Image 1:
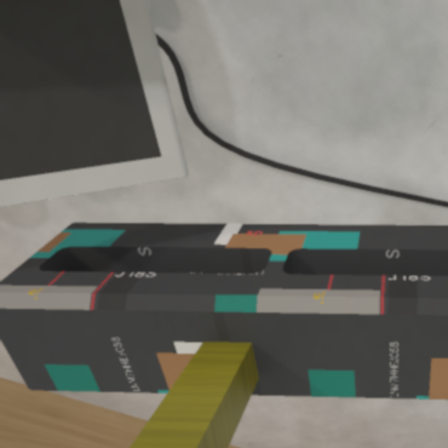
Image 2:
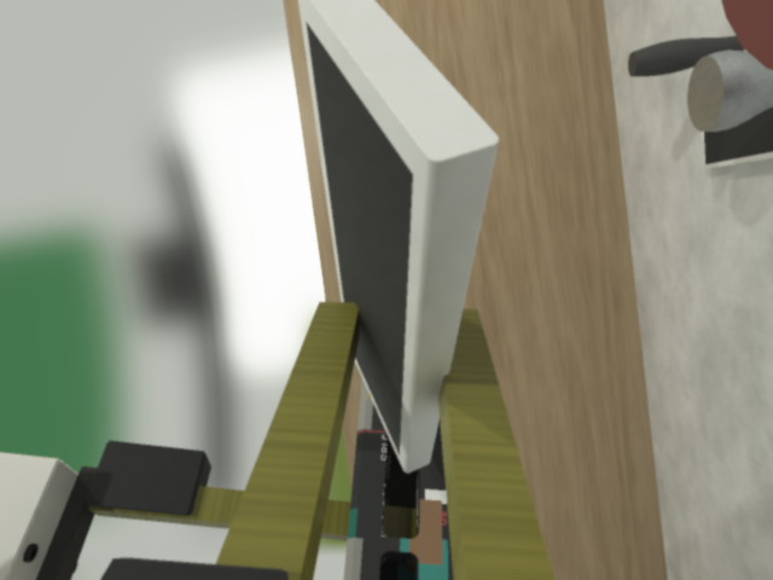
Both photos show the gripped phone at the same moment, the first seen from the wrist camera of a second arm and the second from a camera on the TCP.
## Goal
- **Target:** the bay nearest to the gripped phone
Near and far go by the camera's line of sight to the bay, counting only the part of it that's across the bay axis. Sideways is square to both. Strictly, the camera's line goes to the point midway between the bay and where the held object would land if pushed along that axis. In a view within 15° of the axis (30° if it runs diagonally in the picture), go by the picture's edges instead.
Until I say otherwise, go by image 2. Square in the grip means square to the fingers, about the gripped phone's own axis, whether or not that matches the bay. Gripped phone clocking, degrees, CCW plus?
+27°

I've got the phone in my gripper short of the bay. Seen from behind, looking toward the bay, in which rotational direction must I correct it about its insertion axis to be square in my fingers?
Clockwise

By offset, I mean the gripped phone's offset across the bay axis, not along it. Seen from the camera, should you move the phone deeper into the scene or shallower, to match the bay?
Shallower

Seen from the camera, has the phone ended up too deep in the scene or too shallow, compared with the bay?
Too deep

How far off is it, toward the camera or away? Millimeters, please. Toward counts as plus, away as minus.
-11.9 mm

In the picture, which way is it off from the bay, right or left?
left

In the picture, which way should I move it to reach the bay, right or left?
right

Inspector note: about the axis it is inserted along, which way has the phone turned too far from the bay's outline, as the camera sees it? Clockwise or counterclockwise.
counterclockwise

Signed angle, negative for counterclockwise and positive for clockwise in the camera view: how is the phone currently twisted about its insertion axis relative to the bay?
-27°

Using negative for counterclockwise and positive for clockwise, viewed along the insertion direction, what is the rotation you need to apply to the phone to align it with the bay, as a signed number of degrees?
+27°
